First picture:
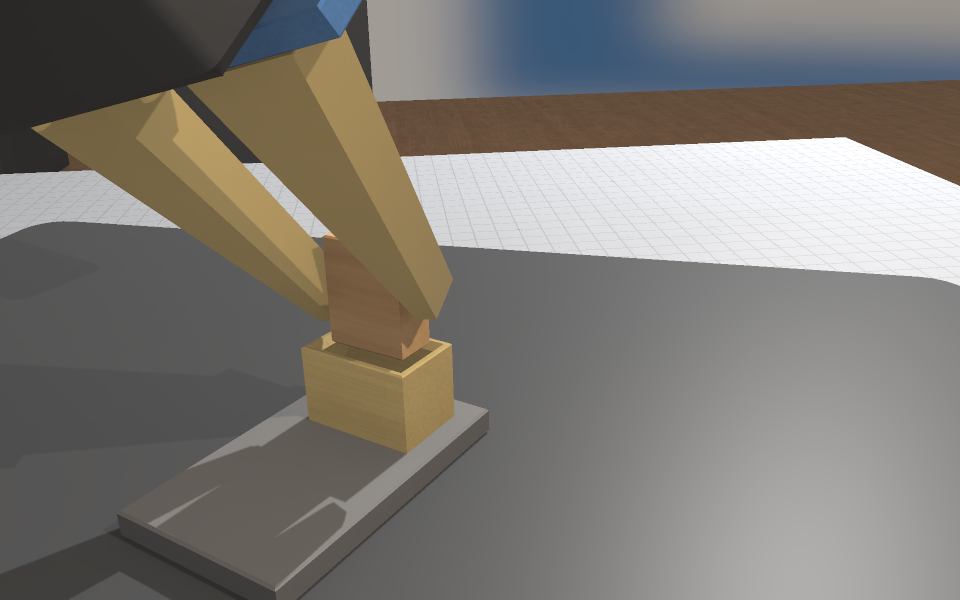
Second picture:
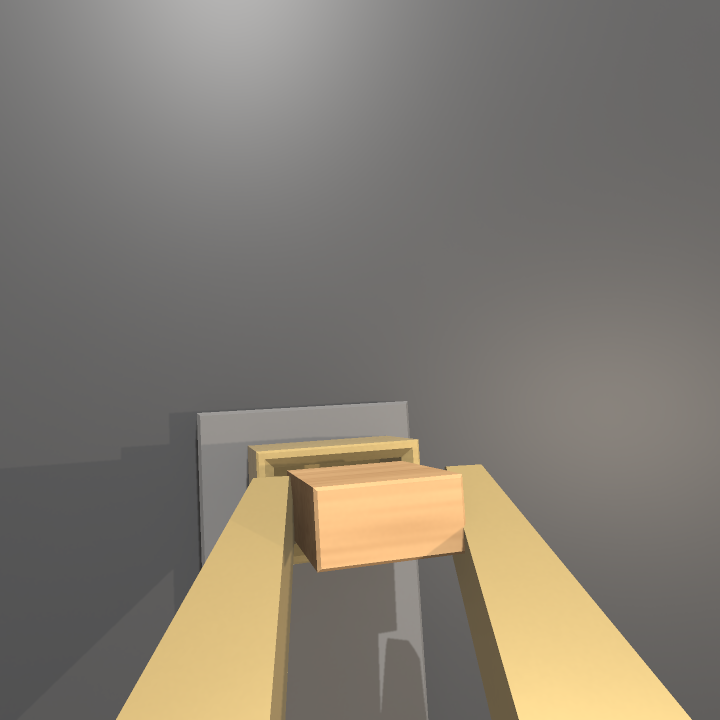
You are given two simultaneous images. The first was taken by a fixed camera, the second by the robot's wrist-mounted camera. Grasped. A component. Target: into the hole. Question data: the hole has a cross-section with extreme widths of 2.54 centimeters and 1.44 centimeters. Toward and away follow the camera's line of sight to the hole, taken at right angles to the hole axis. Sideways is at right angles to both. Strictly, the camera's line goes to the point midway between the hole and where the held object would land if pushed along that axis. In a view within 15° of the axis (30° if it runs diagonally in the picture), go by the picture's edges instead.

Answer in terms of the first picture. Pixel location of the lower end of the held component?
[380, 343]
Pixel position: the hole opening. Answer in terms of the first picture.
[376, 345]
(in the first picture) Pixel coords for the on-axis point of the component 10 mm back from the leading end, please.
[378, 306]
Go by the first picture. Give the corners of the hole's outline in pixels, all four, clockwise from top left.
[319, 344], [355, 324], [433, 345], [399, 368]
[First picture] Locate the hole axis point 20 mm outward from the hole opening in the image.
[371, 271]
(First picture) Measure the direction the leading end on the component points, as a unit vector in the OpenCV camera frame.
[0.02, 0.92, 0.38]
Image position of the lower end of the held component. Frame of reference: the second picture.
[347, 495]
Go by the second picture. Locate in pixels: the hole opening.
[343, 501]
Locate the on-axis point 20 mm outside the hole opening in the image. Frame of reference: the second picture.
[373, 519]
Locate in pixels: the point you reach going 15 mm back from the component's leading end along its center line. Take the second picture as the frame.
[368, 507]
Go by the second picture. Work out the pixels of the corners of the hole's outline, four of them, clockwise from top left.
[274, 468], [404, 457], [409, 532], [278, 548]
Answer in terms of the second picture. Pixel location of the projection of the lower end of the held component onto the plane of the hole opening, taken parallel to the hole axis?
[346, 495]
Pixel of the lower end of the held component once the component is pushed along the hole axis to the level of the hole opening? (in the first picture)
[380, 344]
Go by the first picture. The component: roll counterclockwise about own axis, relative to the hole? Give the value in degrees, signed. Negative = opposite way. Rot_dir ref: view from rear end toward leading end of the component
0
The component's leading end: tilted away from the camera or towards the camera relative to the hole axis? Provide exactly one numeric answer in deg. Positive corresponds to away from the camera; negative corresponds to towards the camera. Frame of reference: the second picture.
1
